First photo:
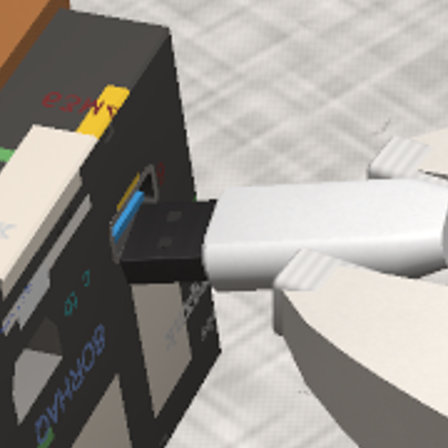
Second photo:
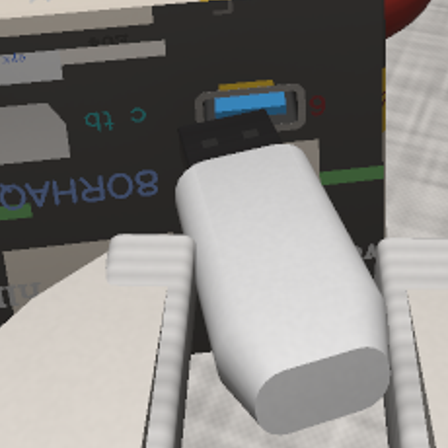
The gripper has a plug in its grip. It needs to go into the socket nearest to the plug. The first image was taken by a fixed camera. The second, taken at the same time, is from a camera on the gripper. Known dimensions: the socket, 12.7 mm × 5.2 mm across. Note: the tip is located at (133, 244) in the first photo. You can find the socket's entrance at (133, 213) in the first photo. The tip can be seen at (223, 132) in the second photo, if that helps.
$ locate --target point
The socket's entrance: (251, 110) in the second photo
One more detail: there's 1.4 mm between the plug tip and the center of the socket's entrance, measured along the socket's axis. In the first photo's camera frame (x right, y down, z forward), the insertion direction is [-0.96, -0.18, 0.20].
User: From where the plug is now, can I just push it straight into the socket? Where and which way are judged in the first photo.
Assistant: Not yet. Tilt the plug's rear end 13° toward the bottom of the picture, pivoting on its tip. Shift the plug 4.0 mm toward the top of the picture and 1.5 mm further from the camera. Then slide it straight in.
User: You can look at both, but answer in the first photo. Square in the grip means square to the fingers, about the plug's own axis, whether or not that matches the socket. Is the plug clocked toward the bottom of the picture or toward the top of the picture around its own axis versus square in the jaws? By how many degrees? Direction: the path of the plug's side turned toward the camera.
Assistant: 6° down
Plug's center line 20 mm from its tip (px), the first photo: (276, 236)
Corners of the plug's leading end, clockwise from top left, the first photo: (139, 202), (148, 227), (127, 286), (118, 261)
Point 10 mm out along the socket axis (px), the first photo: (202, 226)
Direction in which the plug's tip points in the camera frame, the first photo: [-0.98, 0.04, 0.17]
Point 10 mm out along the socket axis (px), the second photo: (256, 162)
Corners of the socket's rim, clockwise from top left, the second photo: (202, 99), (297, 90), (298, 122), (205, 131)
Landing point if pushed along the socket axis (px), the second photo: (222, 125)
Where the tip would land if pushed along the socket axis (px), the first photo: (124, 242)
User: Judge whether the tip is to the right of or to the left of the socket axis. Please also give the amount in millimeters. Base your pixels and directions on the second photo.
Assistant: 3.9 mm left
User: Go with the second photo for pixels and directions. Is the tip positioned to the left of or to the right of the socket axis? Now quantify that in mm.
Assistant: 3.9 mm left
